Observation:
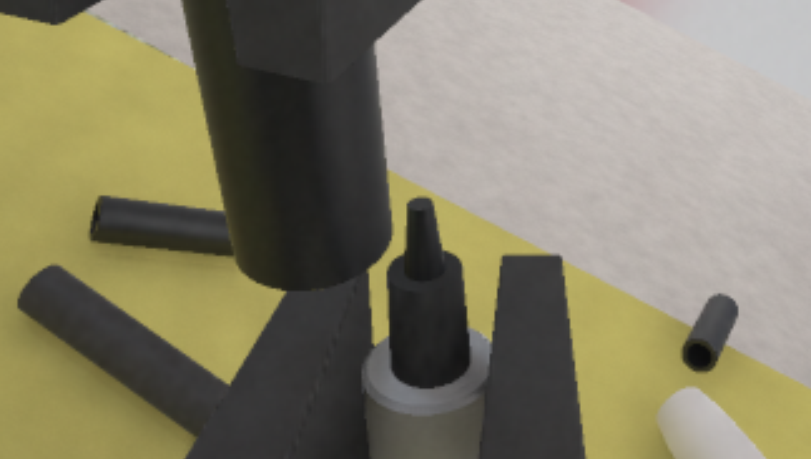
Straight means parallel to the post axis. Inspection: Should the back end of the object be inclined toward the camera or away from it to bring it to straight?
The back end should be inclined 7° away from the camera.
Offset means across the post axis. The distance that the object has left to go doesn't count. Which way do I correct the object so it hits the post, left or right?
right
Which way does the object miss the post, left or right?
left
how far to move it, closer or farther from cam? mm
farther, 6.9 mm
